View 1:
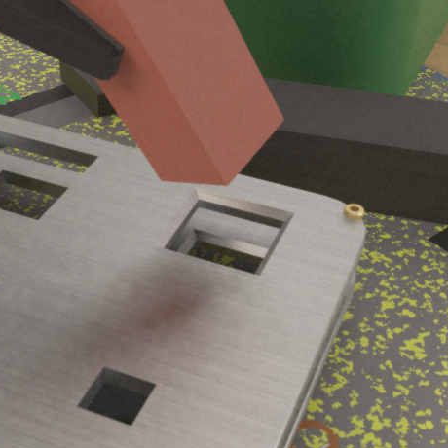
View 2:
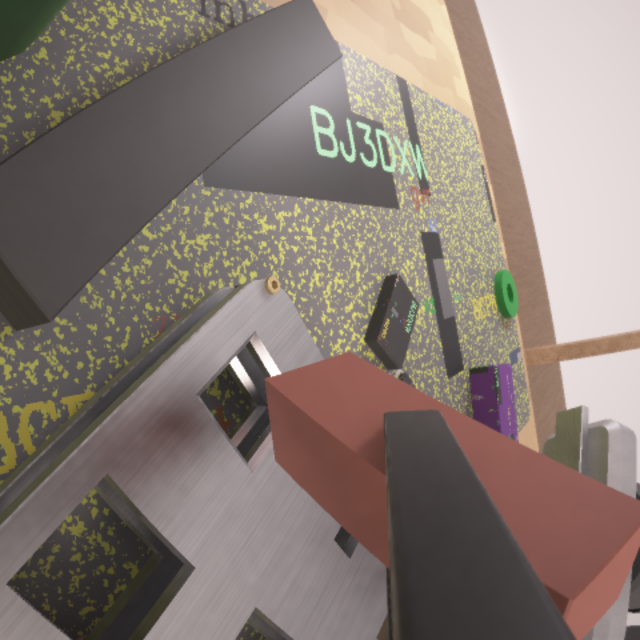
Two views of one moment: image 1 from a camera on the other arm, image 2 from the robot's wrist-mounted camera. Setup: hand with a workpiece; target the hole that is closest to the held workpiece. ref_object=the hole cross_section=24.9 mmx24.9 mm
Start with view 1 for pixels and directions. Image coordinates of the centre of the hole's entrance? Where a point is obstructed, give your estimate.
(225, 228)
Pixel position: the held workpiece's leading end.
(222, 152)
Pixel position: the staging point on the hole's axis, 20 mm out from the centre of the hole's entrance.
(230, 163)
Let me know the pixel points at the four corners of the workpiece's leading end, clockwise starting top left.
(217, 122), (282, 122), (227, 186), (164, 181)
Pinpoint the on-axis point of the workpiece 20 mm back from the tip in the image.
(183, 84)
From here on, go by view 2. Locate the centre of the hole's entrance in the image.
(253, 401)
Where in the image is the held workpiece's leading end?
(311, 406)
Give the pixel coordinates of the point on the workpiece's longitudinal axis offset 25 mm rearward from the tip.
(372, 453)
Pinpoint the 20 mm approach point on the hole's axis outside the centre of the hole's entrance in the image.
(307, 399)
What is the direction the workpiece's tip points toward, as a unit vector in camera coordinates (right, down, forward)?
[-0.61, -0.17, 0.77]
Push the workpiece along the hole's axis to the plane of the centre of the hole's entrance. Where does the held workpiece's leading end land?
(248, 407)
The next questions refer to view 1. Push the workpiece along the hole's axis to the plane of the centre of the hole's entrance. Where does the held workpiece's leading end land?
(217, 226)
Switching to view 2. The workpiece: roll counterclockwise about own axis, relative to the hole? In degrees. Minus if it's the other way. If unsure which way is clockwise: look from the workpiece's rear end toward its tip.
-19
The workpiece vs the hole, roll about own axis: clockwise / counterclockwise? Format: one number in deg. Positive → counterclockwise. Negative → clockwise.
-19
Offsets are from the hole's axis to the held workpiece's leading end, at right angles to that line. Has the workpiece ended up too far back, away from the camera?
No
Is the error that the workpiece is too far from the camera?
No
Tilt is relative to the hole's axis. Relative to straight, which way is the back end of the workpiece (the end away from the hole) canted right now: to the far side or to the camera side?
Camera side
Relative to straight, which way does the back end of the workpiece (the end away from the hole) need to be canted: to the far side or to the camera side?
Far side
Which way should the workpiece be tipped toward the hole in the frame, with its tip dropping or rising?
dropping
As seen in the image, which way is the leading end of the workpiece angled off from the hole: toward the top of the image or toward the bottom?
top
